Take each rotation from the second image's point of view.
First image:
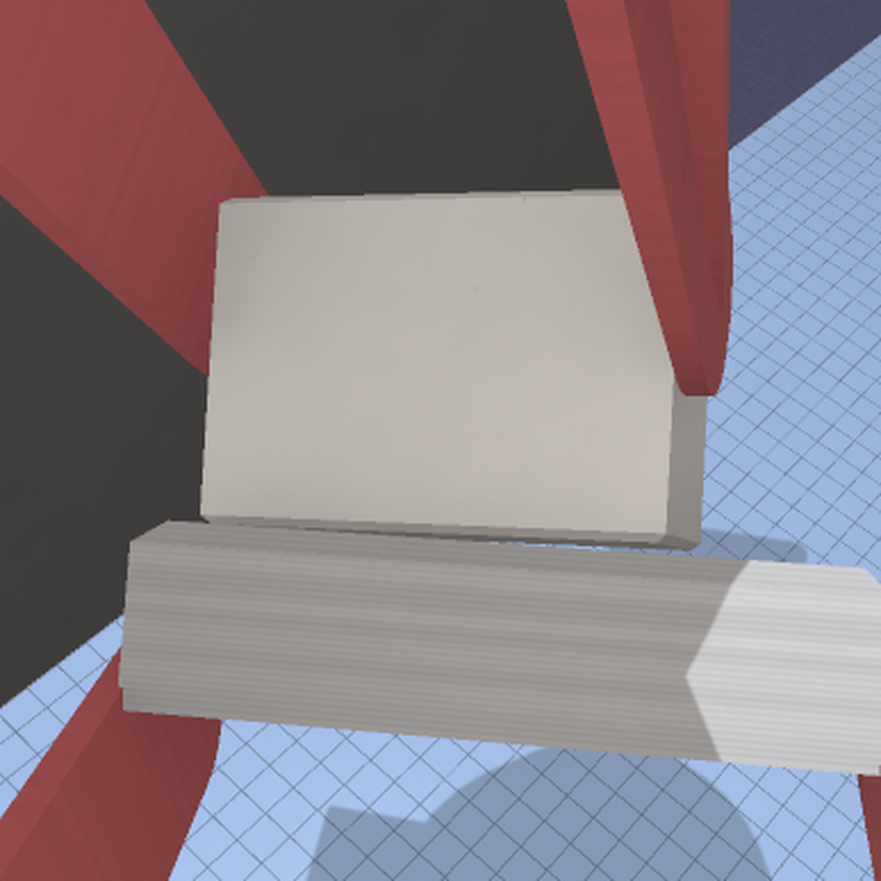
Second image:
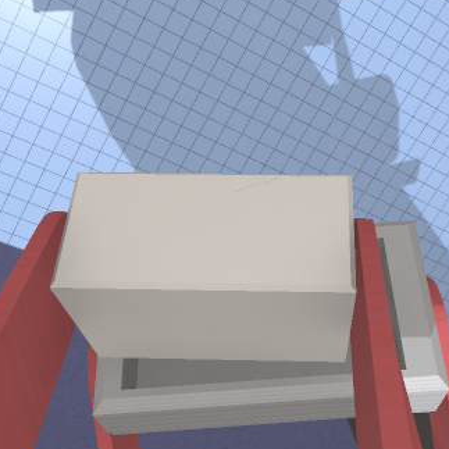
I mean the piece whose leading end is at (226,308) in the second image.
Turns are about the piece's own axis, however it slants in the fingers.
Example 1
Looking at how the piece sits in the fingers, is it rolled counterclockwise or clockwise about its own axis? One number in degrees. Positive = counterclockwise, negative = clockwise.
0
